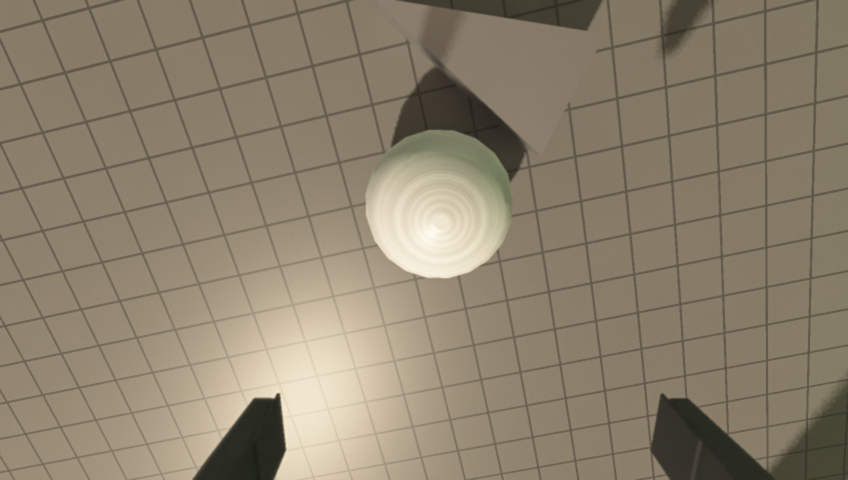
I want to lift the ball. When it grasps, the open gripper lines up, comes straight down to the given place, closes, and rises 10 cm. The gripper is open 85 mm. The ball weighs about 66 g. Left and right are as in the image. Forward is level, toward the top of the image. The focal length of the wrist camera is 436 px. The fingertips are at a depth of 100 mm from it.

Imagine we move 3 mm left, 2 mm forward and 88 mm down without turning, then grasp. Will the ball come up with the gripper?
No

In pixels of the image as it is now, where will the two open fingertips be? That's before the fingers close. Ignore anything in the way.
(341, 274) and (543, 274)

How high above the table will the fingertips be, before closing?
33 mm

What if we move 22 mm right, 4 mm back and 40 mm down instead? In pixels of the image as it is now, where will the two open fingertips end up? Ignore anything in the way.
(392, 348) and (659, 348)

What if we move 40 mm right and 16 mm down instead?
(454, 379) and (776, 380)

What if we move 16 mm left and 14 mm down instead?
(238, 384) and (564, 384)

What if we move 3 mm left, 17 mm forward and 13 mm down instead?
(282, 328) and (626, 329)

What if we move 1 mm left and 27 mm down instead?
(309, 358) and (604, 358)

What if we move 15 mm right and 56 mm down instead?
(376, 313) and (617, 314)

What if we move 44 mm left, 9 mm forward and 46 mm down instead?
(190, 303) and (452, 303)
